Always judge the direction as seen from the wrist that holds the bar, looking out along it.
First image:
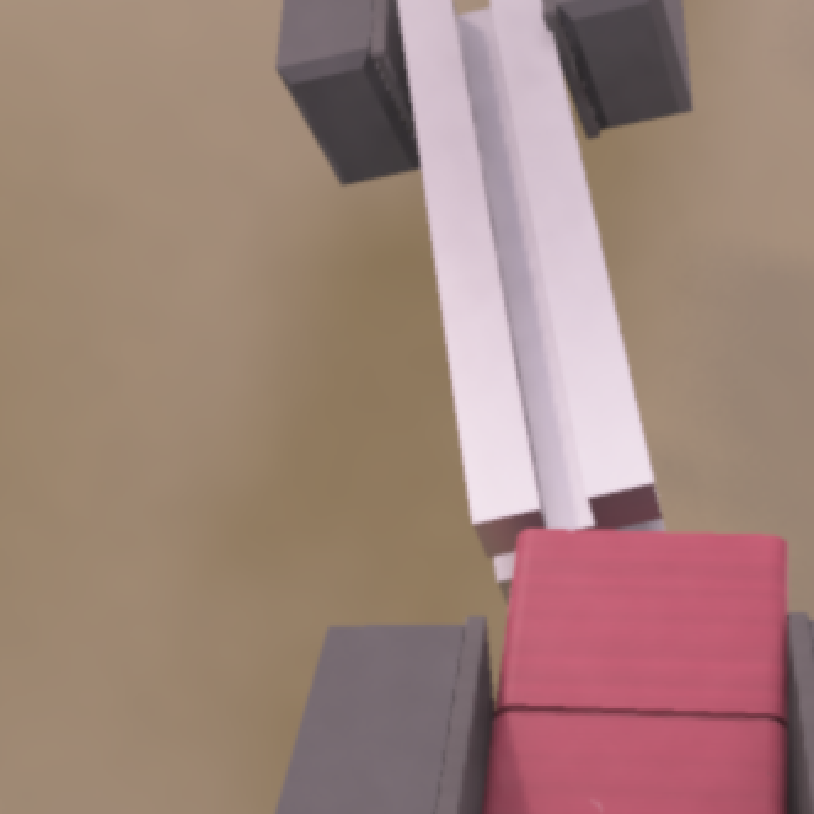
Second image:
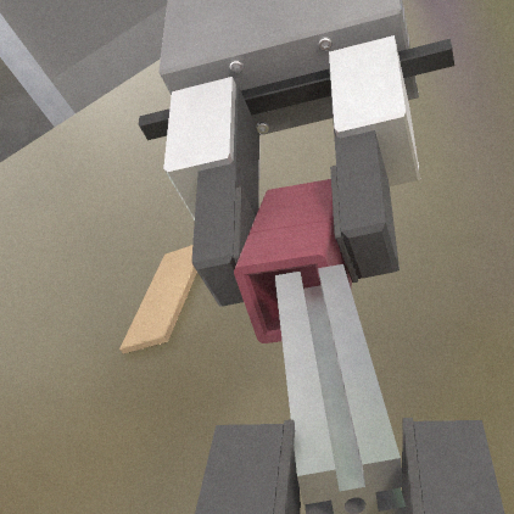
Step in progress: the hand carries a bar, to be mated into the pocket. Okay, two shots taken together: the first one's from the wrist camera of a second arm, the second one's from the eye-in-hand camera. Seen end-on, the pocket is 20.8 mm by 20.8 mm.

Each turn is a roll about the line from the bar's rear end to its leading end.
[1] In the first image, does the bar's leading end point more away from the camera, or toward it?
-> Toward

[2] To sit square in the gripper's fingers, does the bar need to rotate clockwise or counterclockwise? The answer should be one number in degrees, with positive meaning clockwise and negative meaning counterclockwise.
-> +6
